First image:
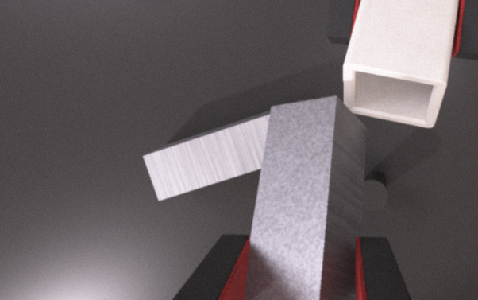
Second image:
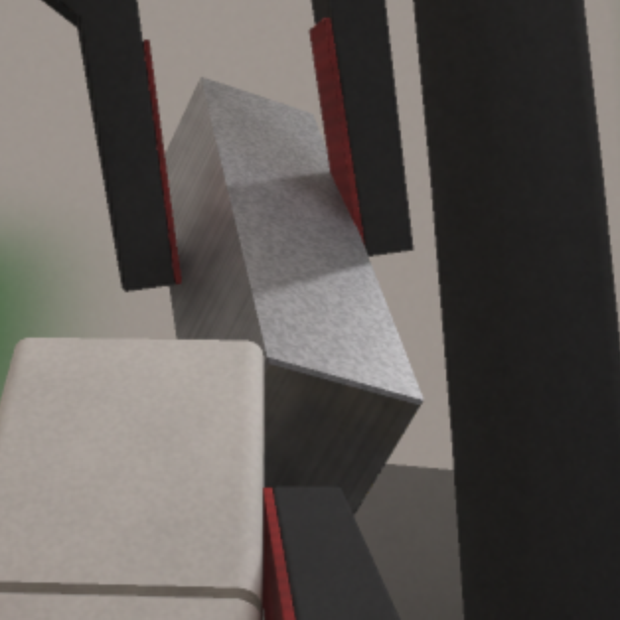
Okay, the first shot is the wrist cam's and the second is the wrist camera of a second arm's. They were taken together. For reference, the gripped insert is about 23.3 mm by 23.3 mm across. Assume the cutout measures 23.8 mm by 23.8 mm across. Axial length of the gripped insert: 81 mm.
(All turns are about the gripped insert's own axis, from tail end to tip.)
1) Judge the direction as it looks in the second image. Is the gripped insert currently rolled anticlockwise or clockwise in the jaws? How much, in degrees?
Clockwise, 26.3°
